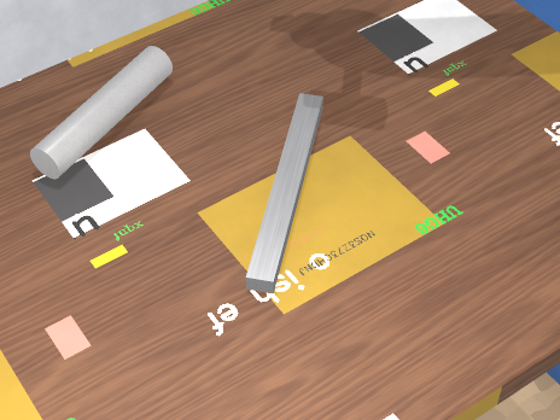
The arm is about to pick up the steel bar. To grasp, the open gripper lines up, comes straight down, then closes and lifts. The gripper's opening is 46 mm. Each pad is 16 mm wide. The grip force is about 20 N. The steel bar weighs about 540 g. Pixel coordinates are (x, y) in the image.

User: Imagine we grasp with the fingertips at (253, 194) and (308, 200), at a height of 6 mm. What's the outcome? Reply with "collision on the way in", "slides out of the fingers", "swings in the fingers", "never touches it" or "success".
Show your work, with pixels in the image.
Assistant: Way in: clear.
The fingers overlap it by 9 mm from their tips.
Width at the pads: 22 mm
Once gripped, the pads press on it head-on.
Weight: about 540 g
Center of mass: (287, 185), 12 mm horizontally from the middle of where it's gripped
The pads can hold that.
Answer: success
